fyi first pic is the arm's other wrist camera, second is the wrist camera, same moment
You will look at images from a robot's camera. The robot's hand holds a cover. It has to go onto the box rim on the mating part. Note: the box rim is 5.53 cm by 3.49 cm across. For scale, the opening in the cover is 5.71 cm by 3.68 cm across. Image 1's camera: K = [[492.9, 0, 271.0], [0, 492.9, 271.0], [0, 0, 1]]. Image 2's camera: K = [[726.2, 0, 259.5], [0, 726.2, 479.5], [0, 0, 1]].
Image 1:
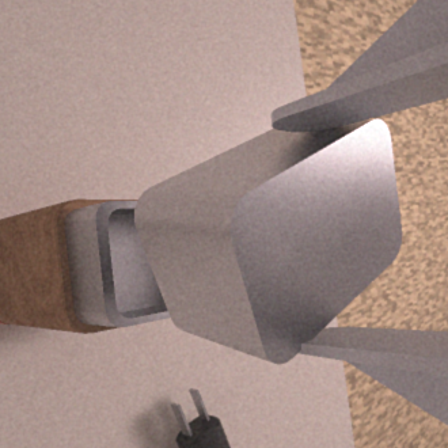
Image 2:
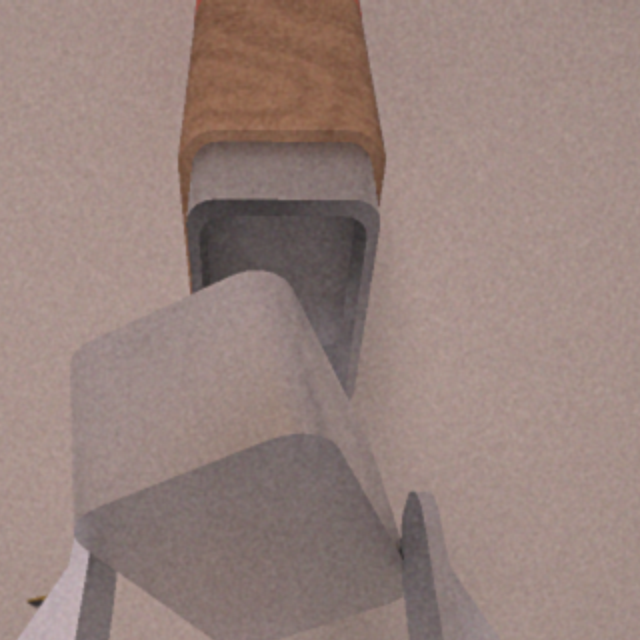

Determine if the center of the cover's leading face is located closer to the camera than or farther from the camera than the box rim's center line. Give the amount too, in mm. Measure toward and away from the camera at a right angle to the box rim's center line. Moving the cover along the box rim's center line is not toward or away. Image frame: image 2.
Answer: Closer, 0.1 mm
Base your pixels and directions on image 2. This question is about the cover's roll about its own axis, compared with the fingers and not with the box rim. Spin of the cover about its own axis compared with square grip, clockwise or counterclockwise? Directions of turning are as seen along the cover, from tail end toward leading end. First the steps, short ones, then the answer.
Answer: Across its leading end, its midline runs from (145, 452) to (336, 374)
Square in the fingers, that would run from (132, 428) to (340, 402)
So it's rolled about 23° counterclockwise
Answer: Counterclockwise
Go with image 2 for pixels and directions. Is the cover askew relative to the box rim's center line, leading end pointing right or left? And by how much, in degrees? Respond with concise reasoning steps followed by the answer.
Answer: Leading end at (237, 415)
30 mm back along its center line: (265, 555)
If it were straight, that would be at (234, 557)
The difference has a component of 31.3 px right
At about 6.23 px/mm, that's 31.3 / 6.23 = 5.0 mm
Its tail end leans asin(5.0 / 30) = 10° that way, so its leading end points left
Answer: Left, 10°
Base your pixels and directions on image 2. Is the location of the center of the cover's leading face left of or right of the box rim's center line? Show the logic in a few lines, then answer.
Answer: Leading end at (237, 415), box rim at (280, 320)
Gap along the axis ≈ 25.6 mm
Pushed straight on, it lands at (240, 319)
Its miss has a component of 39.9 px left
Scale that way ≈ 4.88 px/mm
Offset = 39.9 / 4.88 = 8.2 mm
Answer: Left
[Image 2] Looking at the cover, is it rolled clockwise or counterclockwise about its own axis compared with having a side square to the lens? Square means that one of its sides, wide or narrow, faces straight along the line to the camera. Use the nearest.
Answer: Counterclockwise
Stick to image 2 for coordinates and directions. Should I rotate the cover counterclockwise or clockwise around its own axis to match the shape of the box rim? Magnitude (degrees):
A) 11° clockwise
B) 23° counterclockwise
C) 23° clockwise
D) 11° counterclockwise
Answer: C
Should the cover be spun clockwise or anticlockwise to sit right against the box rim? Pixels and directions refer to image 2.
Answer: clockwise
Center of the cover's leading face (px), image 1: (238, 223)
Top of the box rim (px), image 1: (183, 257)
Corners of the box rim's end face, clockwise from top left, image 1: (93, 200), (242, 200), (252, 300), (107, 330)
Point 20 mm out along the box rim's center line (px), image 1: (227, 254)
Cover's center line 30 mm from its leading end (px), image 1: (328, 233)
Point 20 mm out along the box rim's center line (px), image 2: (281, 392)
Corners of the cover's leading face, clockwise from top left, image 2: (51, 357), (275, 254), (378, 458), (212, 520)
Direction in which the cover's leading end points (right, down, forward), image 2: [-0.17, -0.80, 0.57]
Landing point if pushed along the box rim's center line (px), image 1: (181, 231)
